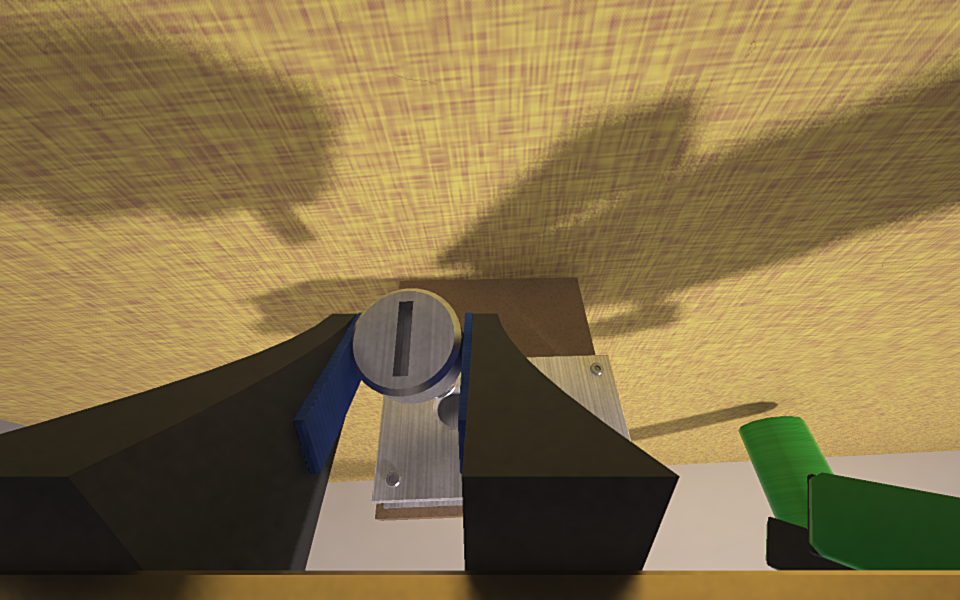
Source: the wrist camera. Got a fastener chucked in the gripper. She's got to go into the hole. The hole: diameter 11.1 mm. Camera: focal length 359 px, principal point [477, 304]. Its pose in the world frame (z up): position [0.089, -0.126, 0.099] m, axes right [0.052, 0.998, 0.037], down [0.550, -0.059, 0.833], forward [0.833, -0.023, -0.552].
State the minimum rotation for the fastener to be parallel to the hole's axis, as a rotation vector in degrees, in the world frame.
[-1, -9, -6]
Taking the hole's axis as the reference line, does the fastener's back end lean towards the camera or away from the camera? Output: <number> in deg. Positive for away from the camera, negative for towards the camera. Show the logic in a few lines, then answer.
Tip at [438, 378]
30 mm back along its center line: [405, 339]
If it were straight, that would be at [425, 313]
The difference has a component of 21.2 px towards the camera
At about 5.0 px/mm, that's 21.2 / 5.0 = 4.2 mm
Its back end leans asin(4.2 / 30) = 8° that way, so its tip points away from the camera
Answer: -8
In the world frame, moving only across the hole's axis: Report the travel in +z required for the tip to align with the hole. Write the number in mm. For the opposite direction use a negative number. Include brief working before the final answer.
Move right ≈ 3.1 mm, along [0.07, 0.98, -0.16]
Move away from the camera ≈ 0.8 mm, along [-0.01, -0.16, -0.99]
z: 3.1 × -0.16 + 0.8 × -0.99 = -1.3 mm
Answer: -1.3
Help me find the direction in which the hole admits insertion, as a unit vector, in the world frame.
[1.00, -0.07, 0.00]
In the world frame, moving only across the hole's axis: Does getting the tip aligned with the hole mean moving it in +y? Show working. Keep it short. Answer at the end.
Move right ≈ 3.1 mm, along [0.07, 0.98, -0.16]
Move away from the camera ≈ 0.8 mm, along [-0.01, -0.16, -0.99]
y: 3.1 × 0.98 + 0.8 × -0.16 = 2.9 mm
Answer: yes
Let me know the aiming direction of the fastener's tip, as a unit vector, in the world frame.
[0.99, 0.04, -0.16]
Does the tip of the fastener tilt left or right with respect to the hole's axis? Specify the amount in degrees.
8 degrees right
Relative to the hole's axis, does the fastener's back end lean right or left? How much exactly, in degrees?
8 degrees left
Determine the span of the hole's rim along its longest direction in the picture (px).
36
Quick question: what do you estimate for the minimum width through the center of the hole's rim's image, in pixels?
35
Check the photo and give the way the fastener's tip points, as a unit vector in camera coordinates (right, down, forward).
[0.09, 0.41, 0.91]
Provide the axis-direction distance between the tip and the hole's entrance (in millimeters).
27.1
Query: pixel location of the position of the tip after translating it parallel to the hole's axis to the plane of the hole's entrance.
[445, 412]
